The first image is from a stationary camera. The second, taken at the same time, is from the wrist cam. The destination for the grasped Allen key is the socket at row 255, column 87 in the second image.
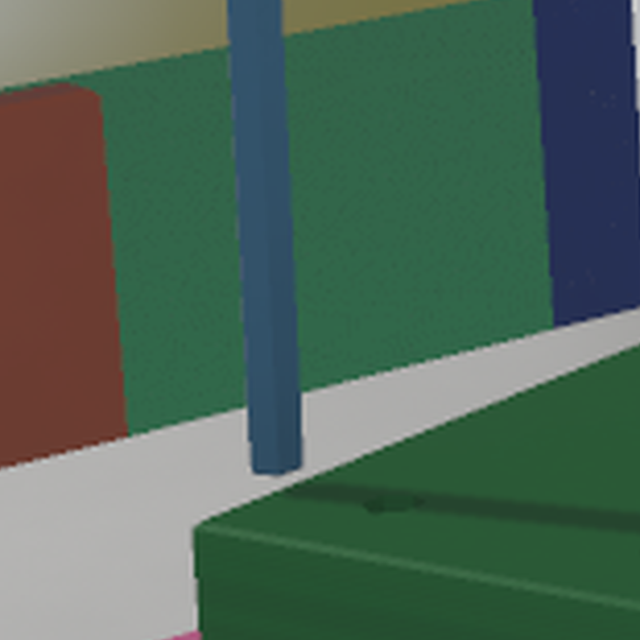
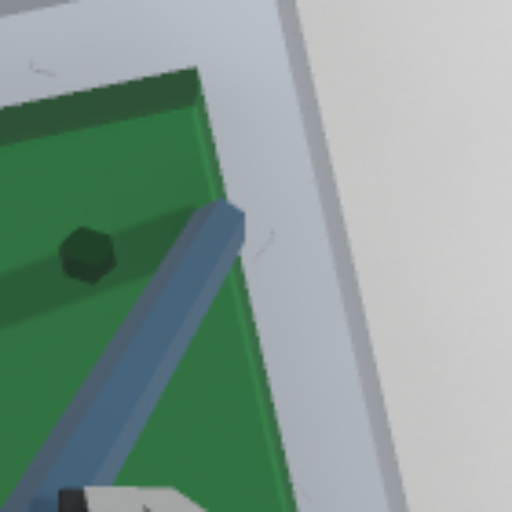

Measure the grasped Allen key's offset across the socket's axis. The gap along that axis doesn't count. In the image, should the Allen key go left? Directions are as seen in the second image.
Yes
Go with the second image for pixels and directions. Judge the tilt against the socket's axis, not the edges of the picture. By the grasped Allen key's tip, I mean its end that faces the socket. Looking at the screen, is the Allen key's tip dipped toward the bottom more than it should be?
Yes
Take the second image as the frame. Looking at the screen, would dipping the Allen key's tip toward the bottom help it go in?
No
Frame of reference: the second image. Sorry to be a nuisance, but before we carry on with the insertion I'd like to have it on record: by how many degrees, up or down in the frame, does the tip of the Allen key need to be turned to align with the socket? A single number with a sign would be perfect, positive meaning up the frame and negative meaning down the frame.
+3°
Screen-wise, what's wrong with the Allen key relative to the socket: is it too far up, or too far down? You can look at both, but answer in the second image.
It's too far up on the screen.
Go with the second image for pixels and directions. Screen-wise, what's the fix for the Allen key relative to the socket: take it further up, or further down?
Take it further down on the screen.
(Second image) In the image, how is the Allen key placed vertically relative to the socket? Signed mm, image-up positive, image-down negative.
+3 mm
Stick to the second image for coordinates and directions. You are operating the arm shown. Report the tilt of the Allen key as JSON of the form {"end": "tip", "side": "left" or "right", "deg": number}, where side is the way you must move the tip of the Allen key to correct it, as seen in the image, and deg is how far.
{"end": "tip", "side": "left", "deg": 7}
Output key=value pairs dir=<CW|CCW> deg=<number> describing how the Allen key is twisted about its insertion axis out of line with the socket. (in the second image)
dir=CW deg=13
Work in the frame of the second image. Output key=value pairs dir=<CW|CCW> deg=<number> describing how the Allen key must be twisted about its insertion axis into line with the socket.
dir=CCW deg=13
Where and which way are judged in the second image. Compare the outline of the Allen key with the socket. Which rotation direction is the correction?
Counterclockwise
